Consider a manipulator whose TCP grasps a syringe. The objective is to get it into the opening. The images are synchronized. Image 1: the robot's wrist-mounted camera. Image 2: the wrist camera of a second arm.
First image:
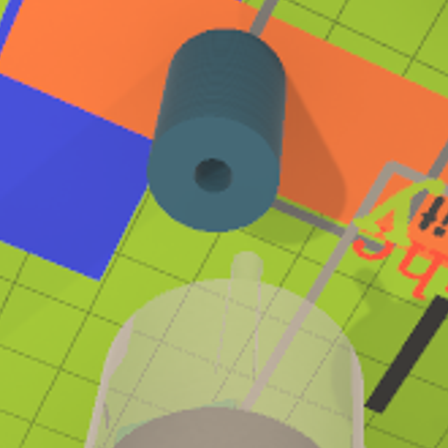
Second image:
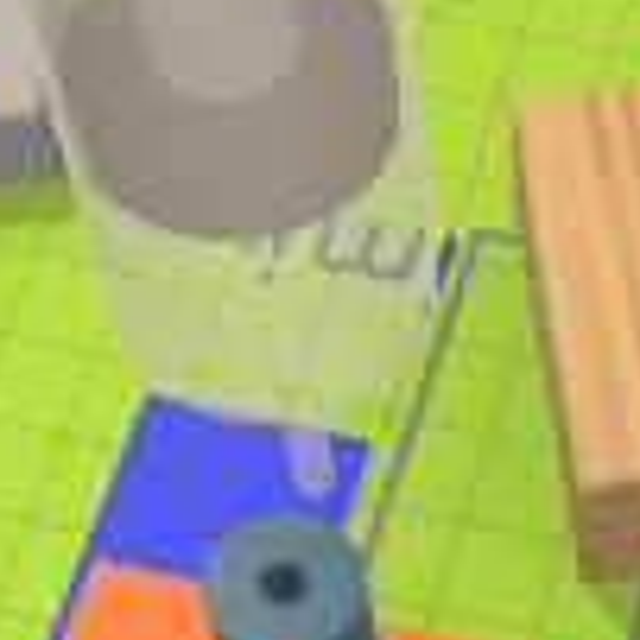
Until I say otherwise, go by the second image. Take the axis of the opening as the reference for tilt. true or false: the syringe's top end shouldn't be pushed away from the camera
true

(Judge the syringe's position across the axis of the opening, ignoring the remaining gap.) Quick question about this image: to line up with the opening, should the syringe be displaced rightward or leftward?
It should be displaced leftward.

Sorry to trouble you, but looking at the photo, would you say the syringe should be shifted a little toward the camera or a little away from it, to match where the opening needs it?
away
